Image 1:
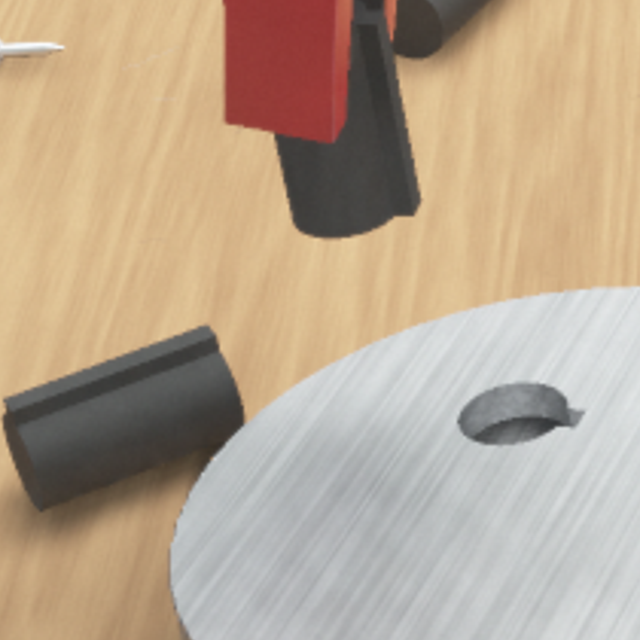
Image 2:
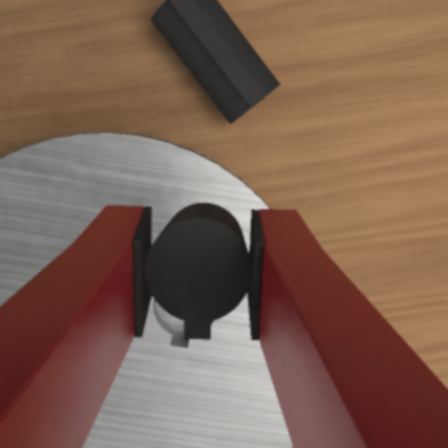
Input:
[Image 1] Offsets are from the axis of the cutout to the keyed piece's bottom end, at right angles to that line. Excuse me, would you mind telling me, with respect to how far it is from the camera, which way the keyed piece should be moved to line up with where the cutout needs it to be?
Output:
Nearer the camera
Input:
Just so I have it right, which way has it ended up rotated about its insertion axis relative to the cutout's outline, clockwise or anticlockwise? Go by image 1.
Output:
Anticlockwise
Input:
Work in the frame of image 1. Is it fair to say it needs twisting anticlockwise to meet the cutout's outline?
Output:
No
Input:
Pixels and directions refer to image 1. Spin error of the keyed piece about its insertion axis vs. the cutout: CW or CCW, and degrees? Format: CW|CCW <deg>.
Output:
CCW 7
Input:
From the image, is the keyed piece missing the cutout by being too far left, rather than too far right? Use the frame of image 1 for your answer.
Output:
Yes
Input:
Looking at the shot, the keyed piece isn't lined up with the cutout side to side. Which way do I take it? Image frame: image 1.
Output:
Right
